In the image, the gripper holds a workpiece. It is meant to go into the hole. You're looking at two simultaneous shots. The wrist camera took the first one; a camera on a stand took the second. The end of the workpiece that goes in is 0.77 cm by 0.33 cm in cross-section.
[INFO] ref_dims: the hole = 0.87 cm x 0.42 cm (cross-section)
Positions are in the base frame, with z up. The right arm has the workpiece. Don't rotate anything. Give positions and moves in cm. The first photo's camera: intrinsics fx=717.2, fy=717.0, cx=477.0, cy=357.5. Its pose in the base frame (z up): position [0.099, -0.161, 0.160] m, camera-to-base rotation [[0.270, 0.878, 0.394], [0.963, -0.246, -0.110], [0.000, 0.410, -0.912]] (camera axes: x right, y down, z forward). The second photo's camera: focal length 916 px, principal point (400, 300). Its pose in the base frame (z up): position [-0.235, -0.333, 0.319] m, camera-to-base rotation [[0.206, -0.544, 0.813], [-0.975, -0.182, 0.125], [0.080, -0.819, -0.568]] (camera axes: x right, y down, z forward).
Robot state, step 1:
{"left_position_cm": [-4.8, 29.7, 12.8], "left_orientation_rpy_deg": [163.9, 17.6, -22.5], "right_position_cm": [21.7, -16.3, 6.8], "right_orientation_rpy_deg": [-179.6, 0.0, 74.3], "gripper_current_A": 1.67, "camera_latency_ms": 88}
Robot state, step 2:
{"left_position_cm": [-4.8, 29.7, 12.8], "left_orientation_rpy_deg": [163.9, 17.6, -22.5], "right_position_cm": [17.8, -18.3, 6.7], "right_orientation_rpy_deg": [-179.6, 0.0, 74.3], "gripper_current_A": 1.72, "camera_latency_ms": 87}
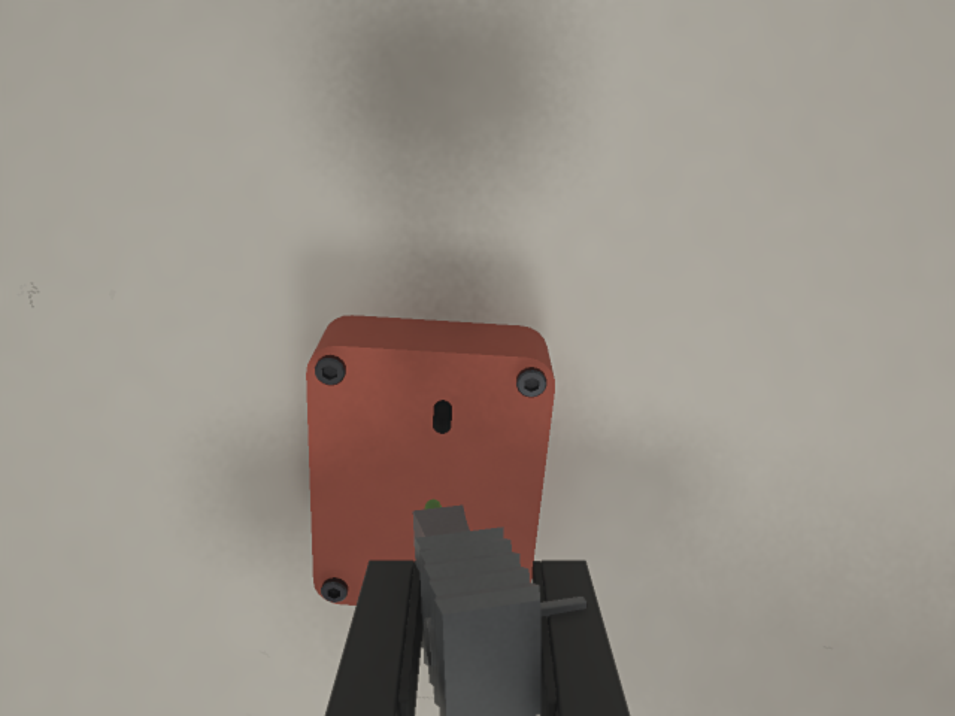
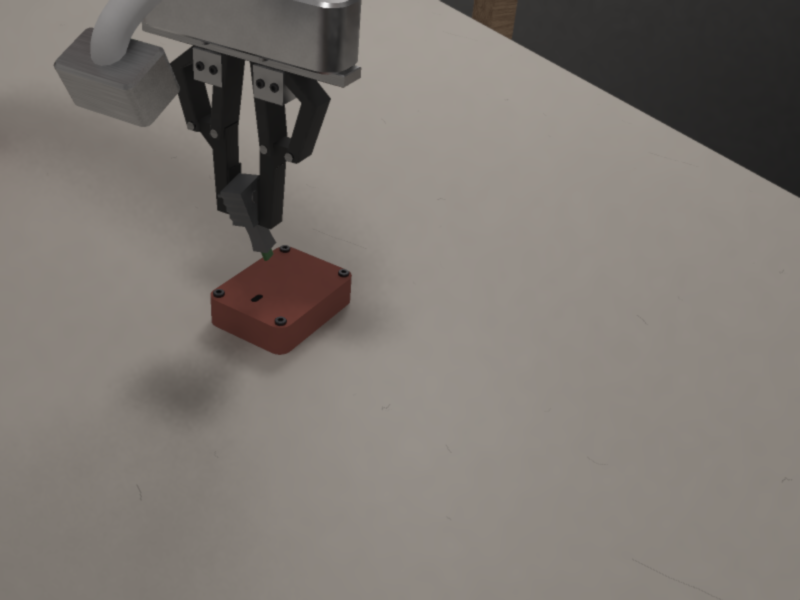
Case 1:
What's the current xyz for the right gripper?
[17.8, -18.3, 6.7]

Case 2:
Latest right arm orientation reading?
[-179.6, 0.0, 74.3]

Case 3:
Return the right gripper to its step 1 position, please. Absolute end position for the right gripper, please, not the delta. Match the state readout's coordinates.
[21.7, -16.3, 6.8]
